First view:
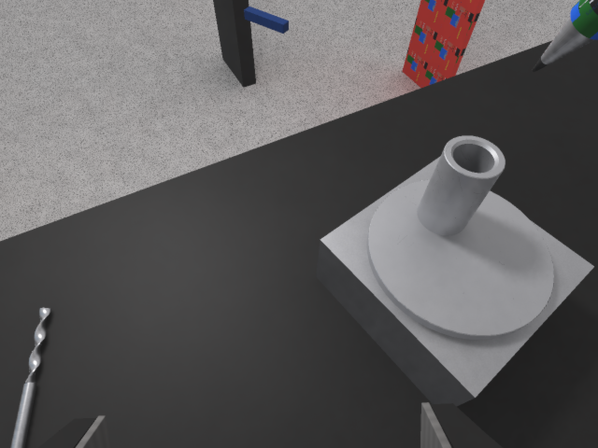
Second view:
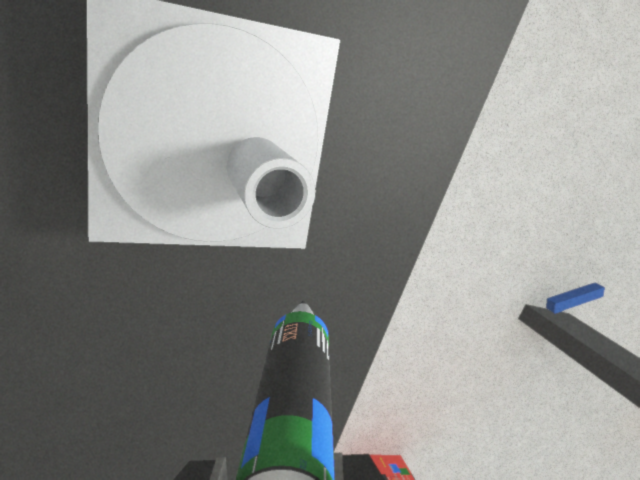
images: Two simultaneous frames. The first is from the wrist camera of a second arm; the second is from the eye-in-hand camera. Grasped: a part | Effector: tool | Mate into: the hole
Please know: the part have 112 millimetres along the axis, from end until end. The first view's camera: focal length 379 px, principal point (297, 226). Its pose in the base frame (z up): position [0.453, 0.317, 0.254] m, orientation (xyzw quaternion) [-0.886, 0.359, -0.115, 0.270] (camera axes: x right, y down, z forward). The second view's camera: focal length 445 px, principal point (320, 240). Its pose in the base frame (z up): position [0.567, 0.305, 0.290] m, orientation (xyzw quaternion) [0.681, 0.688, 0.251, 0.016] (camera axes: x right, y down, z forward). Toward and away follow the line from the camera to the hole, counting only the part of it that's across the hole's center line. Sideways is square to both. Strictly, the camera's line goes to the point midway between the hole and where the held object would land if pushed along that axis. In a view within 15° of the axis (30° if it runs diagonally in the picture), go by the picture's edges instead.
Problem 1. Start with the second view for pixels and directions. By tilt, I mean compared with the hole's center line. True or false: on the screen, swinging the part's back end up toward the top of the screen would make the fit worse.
True
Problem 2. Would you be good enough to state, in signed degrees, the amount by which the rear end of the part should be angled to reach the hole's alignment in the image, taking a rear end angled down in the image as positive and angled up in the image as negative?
+10°
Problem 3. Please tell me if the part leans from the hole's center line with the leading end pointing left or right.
Right
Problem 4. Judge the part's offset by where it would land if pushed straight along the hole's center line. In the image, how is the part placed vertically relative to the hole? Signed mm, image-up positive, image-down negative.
-35 mm
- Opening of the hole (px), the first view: (474, 155)
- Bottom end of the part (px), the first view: (533, 70)
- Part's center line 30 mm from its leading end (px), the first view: (586, 24)
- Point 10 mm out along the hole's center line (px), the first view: (482, 141)
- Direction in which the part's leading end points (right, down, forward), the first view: [-0.13, 0.24, 0.96]
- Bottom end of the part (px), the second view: (303, 302)
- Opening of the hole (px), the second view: (280, 194)
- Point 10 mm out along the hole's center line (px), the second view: (286, 201)
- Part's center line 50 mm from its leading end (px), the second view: (297, 365)
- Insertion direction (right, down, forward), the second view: [-0.32, -0.37, 0.87]
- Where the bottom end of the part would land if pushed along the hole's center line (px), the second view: (283, 268)
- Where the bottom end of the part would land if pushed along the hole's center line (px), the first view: (503, 122)
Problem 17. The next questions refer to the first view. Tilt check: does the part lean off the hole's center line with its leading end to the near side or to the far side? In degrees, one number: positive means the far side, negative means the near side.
+13
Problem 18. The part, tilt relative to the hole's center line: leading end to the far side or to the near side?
Far side
